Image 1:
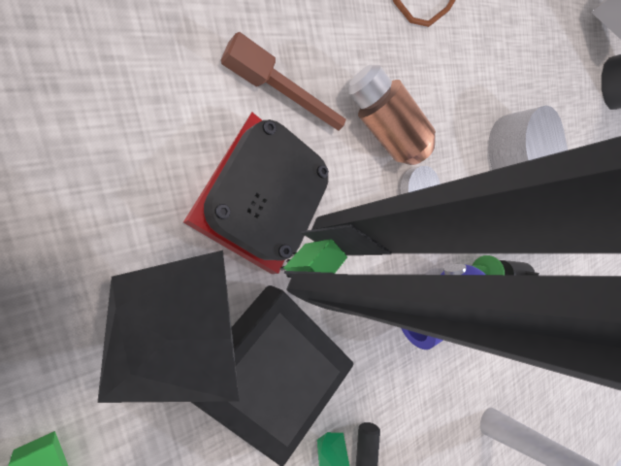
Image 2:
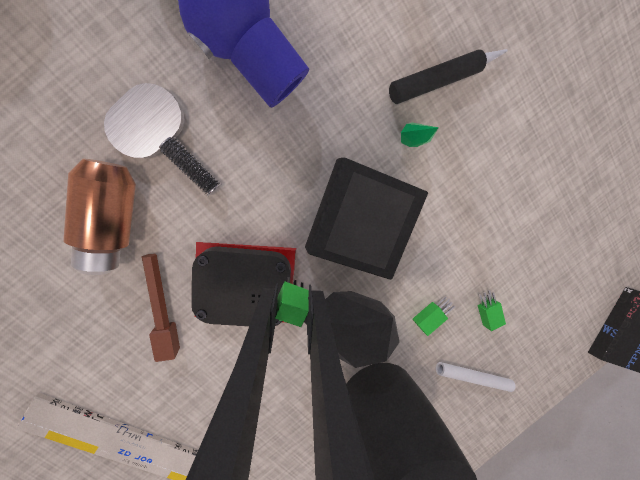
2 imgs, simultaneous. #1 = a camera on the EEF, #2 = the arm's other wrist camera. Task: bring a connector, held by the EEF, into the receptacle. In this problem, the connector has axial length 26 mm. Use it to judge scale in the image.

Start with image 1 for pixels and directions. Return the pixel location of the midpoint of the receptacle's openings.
(257, 205)
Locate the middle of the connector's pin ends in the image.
(290, 264)
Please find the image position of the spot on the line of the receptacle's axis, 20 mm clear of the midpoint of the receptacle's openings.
(283, 198)
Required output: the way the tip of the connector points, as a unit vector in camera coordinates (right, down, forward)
[-0.47, 0.12, 0.87]
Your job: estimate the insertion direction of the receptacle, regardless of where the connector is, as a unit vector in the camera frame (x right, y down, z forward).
[-0.56, 0.05, 0.82]
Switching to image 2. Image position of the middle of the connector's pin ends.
(293, 283)
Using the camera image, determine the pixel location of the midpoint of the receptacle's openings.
(259, 299)
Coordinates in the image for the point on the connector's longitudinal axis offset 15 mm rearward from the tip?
(292, 300)
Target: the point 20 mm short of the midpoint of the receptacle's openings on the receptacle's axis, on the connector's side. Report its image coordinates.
(254, 317)
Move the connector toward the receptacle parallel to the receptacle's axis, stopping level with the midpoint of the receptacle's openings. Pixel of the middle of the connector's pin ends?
(294, 273)
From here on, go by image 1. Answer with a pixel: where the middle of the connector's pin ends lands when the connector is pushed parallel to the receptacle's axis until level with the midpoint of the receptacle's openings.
(270, 264)
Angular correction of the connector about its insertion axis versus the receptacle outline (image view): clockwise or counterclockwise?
counterclockwise
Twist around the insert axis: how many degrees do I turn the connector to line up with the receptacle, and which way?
17°, counterclockwise
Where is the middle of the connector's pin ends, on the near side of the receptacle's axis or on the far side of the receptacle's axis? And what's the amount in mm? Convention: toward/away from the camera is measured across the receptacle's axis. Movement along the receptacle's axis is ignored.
3.1 mm to the far side
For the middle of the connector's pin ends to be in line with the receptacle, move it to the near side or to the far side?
near side
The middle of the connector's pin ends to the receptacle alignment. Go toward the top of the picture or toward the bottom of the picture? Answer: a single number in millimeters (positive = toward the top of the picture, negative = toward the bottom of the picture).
23.1
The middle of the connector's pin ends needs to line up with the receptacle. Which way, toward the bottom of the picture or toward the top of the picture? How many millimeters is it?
23.1 mm up
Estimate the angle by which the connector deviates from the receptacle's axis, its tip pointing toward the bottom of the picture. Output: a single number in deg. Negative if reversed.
4
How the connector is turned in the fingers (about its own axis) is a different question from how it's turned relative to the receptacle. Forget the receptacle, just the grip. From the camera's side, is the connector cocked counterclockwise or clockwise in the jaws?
clockwise
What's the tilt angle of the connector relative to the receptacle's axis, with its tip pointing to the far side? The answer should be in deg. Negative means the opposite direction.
5
